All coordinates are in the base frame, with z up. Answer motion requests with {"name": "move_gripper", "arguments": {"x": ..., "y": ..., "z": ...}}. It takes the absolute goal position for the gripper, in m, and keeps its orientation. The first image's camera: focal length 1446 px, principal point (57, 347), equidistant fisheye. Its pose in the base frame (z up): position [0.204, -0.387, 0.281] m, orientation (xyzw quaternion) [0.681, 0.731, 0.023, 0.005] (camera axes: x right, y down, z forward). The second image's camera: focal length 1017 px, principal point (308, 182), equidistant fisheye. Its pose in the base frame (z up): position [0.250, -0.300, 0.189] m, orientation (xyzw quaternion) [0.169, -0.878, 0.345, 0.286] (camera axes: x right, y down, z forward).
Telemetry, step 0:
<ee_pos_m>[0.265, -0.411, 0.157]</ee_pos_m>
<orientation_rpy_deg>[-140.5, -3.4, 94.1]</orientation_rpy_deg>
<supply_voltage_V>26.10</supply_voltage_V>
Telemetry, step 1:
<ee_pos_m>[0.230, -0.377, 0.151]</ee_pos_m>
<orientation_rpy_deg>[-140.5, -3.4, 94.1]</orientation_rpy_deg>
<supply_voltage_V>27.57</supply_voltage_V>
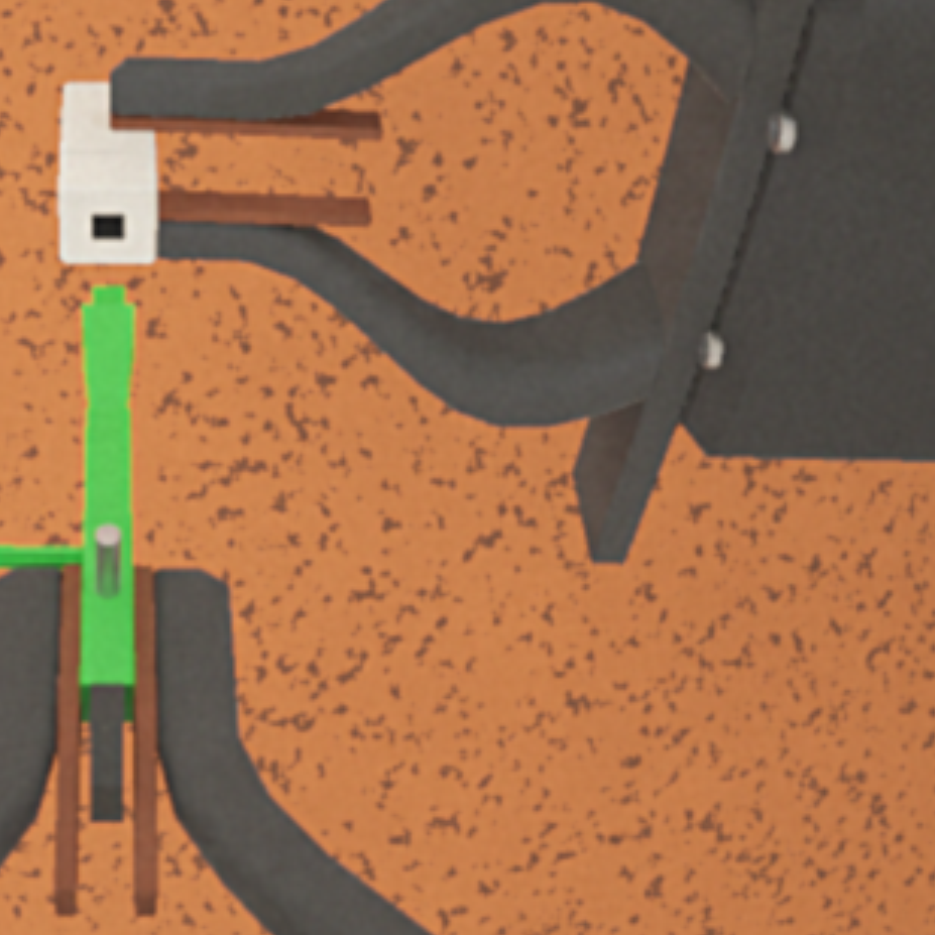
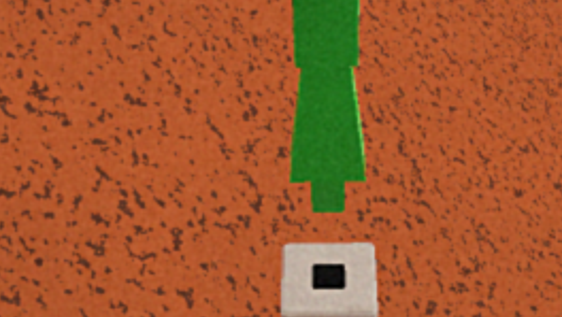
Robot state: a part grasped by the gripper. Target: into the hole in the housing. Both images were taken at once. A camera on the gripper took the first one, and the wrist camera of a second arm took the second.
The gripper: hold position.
{"name": "move_gripper", "arguments": {"x": 0.230, "y": -0.377, "z": 0.151}}
